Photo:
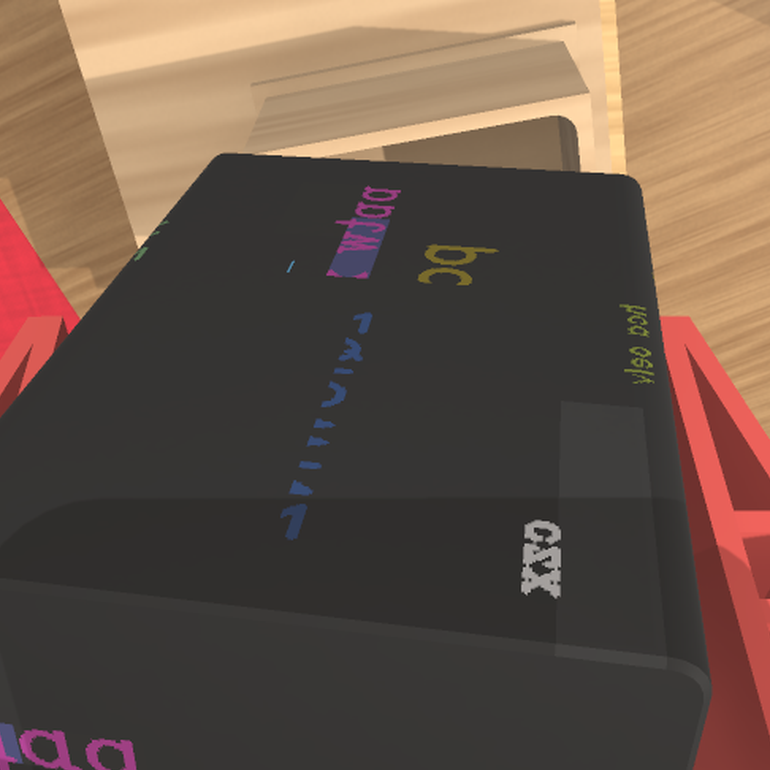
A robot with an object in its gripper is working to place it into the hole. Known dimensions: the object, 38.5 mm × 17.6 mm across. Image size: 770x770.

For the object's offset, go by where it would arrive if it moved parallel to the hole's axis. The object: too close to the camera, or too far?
Too close
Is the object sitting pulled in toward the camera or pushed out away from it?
Pulled in toward the camera, 11.8 mm.
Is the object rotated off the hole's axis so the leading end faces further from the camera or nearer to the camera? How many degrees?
1° nearer
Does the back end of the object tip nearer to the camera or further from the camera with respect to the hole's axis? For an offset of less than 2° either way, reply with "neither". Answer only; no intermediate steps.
neither
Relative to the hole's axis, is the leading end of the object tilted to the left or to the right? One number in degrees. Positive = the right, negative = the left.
7
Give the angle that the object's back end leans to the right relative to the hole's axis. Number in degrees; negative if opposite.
-7
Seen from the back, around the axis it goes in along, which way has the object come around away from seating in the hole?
Clockwise
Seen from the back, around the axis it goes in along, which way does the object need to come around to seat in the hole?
Counterclockwise
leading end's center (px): [417, 254]
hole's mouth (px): [426, 213]
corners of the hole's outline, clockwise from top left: [258, 168], [575, 111], [588, 256], [292, 303]
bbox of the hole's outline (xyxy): [258, 111, 588, 303]
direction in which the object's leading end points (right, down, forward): [0.17, -0.54, 0.82]
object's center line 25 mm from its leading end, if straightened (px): [417, 391]
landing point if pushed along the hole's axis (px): [416, 123]
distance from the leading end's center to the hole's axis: 11.9 mm
